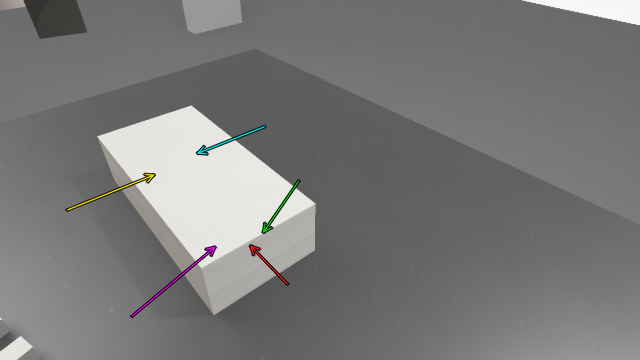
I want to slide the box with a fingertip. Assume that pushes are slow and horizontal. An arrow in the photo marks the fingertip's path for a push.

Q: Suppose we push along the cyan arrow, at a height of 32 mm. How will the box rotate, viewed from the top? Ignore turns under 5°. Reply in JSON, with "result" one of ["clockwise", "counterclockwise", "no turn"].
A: {"result": "counterclockwise"}
